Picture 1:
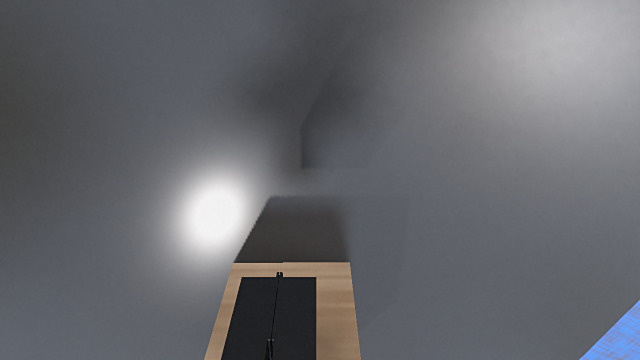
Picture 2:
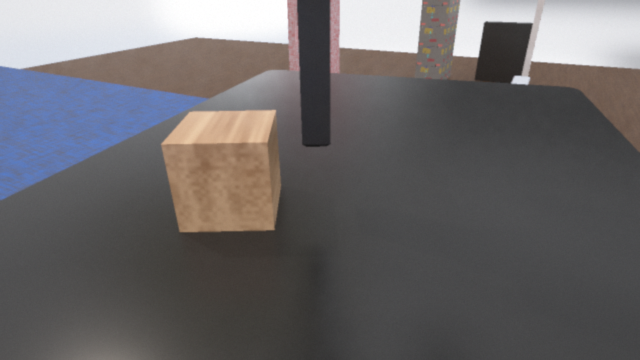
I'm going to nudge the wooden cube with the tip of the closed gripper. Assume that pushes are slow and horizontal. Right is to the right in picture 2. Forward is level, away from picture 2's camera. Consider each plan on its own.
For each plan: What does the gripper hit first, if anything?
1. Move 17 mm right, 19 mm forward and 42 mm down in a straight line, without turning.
The table
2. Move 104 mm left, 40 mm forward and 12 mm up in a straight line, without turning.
The wooden cube
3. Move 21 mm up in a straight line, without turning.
Nothing
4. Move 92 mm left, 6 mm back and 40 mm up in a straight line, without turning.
The wooden cube
